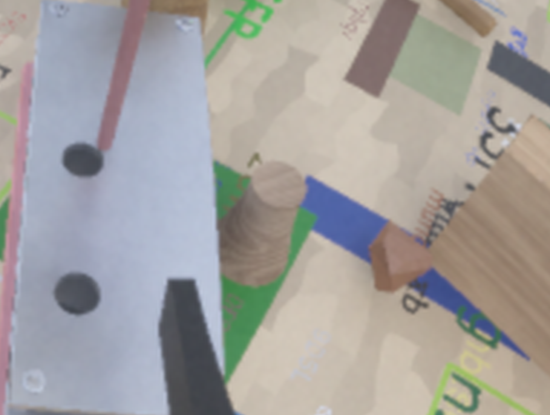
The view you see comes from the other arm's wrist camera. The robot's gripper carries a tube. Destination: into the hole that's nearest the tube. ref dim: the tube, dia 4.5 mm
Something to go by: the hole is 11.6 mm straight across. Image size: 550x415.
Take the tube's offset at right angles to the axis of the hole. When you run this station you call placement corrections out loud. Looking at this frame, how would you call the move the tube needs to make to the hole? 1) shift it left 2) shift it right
1
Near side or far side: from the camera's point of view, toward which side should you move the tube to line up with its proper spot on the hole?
Near side
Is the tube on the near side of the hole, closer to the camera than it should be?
No
